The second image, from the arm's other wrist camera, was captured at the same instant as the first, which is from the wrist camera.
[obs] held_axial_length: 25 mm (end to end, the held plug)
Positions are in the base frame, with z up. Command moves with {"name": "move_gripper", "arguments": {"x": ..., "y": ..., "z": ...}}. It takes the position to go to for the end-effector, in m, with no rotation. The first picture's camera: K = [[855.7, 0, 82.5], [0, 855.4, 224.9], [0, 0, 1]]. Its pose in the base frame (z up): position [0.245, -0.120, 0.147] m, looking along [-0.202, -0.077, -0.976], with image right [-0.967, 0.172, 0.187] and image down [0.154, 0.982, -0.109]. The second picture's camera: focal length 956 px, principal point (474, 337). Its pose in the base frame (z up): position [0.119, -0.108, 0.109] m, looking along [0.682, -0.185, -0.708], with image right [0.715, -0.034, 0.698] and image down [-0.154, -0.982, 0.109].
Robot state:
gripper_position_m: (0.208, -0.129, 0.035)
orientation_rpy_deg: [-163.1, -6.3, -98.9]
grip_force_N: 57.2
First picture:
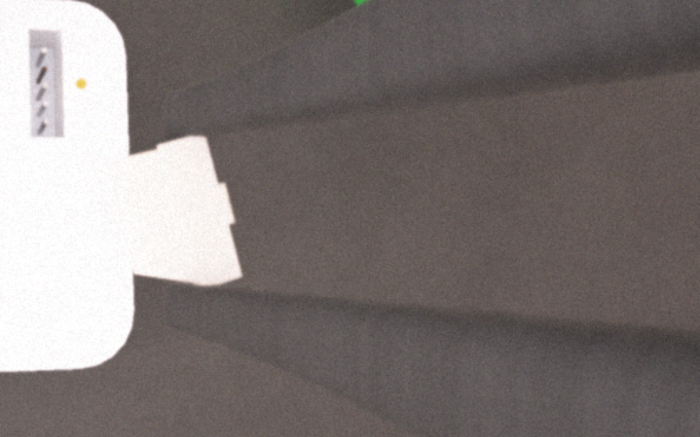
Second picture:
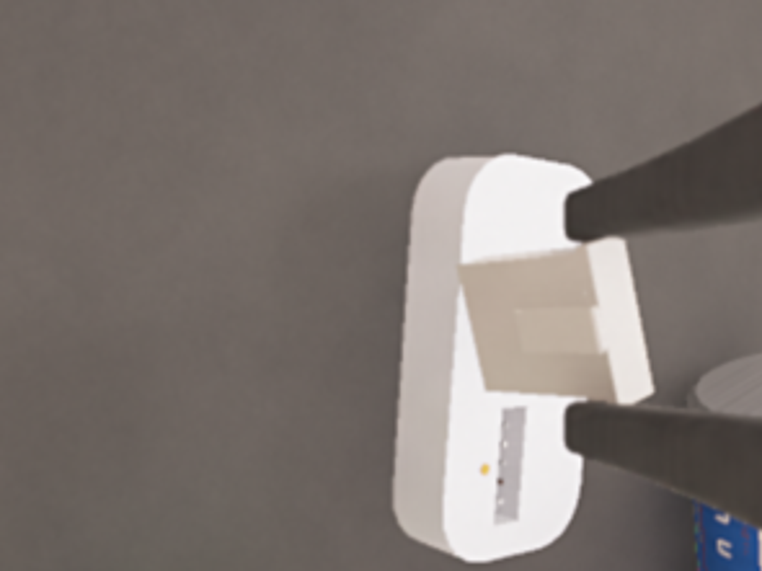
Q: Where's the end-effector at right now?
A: (0.208, -0.129, 0.035)
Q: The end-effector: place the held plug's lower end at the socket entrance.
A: {"name": "move_gripper", "arguments": {"x": 0.217, "y": -0.153, "z": 0.030}}
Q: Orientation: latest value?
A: [-163.1, -6.3, -98.9]
